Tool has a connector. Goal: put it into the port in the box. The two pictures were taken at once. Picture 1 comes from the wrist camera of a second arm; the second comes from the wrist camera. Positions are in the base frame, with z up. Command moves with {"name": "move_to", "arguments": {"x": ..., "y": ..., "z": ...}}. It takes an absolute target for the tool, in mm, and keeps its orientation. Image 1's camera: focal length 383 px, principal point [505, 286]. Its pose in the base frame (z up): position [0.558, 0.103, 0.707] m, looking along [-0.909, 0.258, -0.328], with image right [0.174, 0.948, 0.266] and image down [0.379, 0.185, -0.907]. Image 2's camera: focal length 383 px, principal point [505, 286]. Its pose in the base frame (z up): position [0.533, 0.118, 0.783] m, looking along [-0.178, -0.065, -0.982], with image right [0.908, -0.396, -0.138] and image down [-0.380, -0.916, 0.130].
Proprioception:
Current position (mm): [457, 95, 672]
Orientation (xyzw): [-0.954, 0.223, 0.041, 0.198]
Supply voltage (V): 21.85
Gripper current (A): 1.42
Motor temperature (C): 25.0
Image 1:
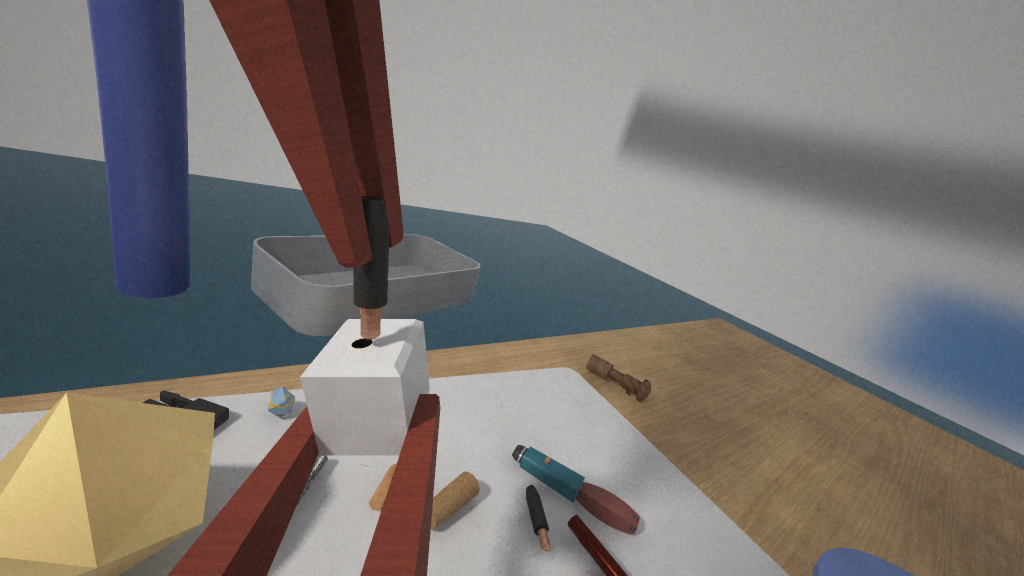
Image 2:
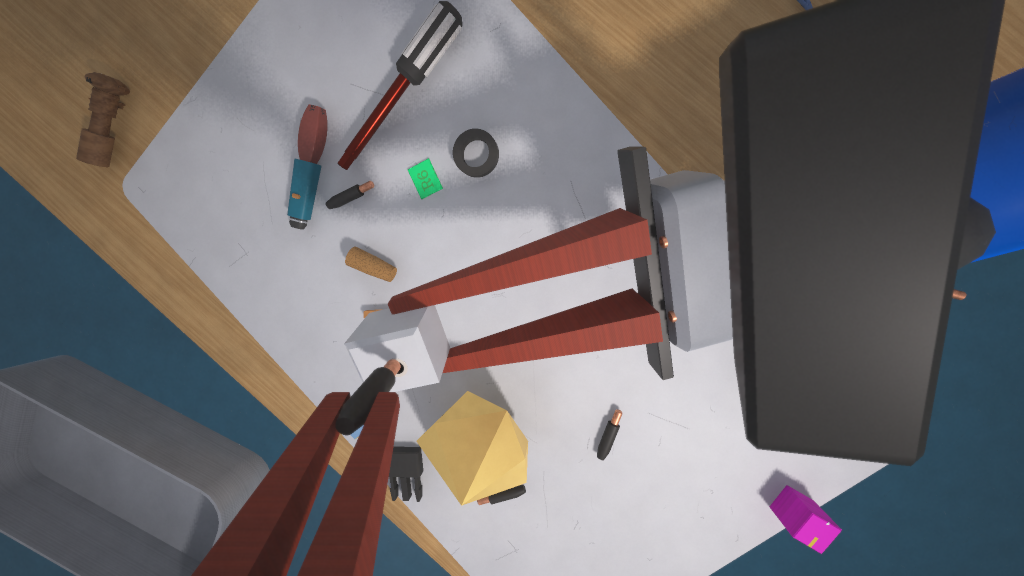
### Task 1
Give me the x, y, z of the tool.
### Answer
[457, 95, 672]
